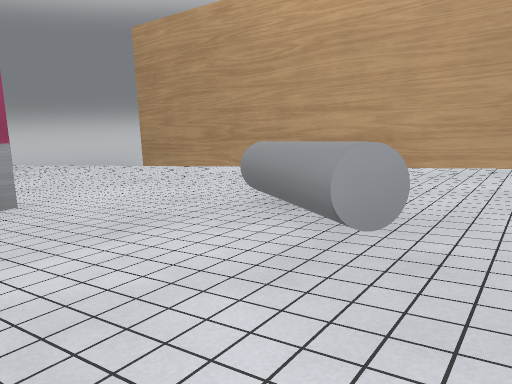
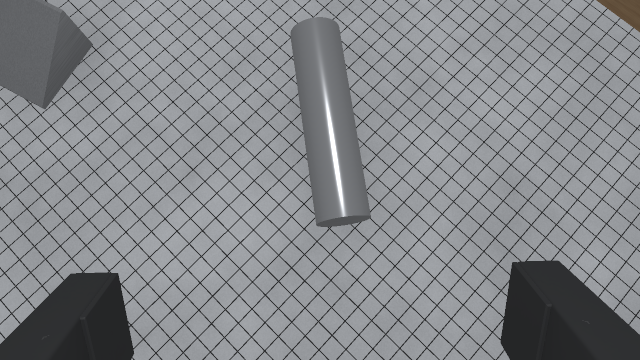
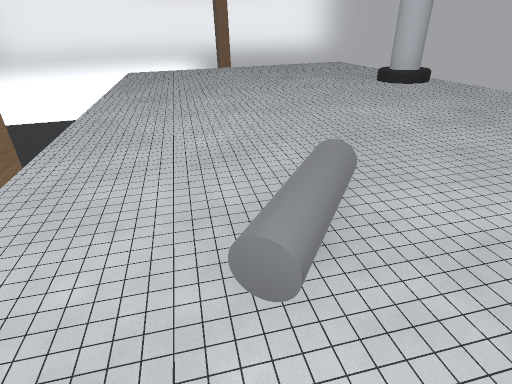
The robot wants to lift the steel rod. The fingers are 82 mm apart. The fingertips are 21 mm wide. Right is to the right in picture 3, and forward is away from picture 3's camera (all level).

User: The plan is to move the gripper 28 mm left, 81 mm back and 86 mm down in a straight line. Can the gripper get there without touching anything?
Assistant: Yes.
